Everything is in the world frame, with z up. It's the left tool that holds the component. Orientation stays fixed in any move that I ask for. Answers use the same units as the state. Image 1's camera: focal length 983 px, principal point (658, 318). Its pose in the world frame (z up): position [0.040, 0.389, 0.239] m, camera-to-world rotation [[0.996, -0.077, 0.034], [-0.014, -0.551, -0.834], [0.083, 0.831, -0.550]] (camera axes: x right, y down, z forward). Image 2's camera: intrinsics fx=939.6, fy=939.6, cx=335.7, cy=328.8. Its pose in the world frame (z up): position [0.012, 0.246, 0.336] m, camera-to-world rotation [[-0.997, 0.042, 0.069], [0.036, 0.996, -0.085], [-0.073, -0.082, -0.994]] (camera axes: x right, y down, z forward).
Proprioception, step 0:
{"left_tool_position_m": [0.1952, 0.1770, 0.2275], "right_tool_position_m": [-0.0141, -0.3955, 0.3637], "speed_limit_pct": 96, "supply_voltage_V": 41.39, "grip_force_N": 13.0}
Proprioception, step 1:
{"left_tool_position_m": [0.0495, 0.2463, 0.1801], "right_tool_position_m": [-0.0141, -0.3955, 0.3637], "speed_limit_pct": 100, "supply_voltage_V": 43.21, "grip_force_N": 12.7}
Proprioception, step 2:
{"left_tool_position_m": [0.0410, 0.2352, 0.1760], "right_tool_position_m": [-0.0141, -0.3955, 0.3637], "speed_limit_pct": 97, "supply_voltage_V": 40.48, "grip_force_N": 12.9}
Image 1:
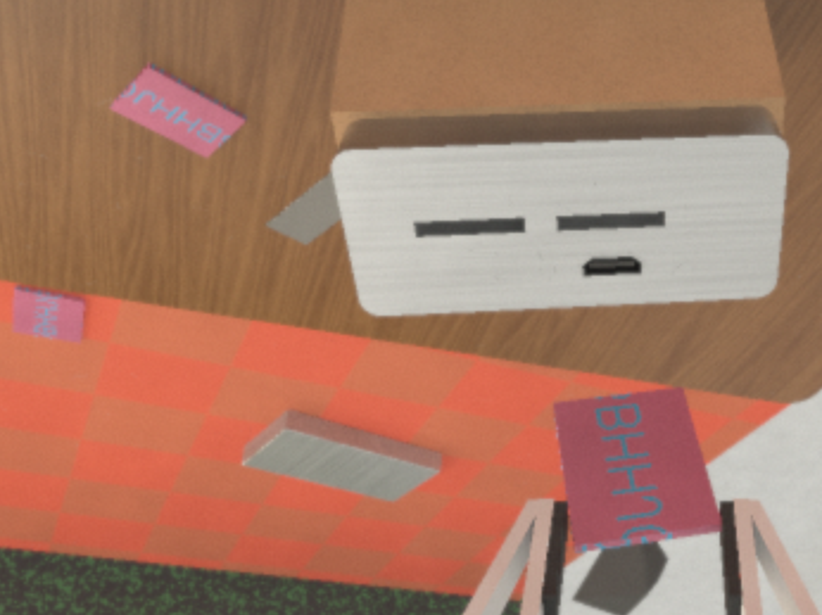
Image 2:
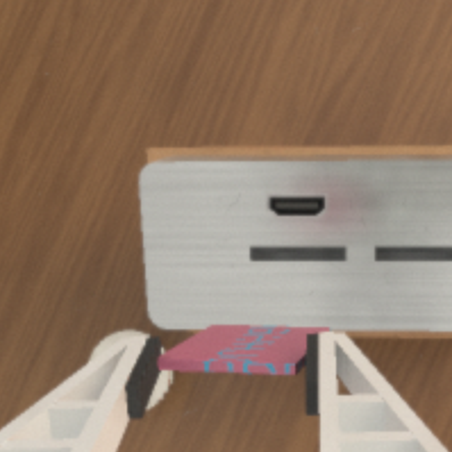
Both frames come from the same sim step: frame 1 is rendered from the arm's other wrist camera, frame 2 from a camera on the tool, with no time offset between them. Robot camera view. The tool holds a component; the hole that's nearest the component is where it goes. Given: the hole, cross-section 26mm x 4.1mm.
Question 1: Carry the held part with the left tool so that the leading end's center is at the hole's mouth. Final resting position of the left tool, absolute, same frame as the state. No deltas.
[0.0418, 0.2093, 0.1132]
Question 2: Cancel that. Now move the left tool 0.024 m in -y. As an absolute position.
[0.0410, 0.2112, 0.1760]
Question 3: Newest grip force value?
12.9 N
